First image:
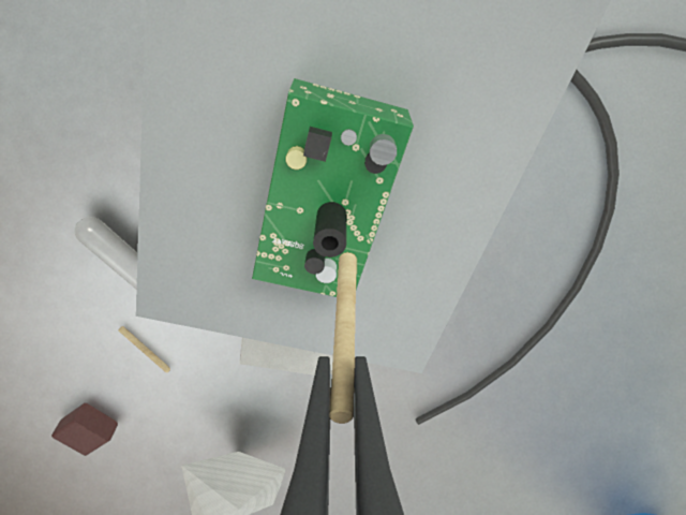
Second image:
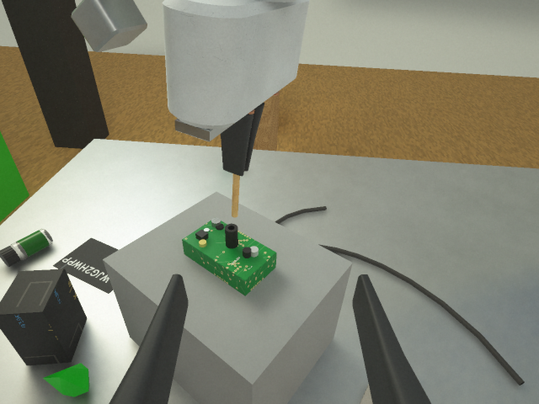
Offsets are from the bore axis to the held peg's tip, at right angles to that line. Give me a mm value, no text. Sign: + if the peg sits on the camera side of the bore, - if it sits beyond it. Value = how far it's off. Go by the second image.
-4.3
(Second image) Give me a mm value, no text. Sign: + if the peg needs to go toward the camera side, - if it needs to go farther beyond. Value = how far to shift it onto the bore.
4.3
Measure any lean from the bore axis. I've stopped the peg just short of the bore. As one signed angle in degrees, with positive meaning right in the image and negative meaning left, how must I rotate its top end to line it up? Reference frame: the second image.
-3°
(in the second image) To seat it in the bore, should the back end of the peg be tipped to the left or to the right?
left
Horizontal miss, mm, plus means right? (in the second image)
2.7 mm
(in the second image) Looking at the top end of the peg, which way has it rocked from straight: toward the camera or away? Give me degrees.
Toward the camera, 3°
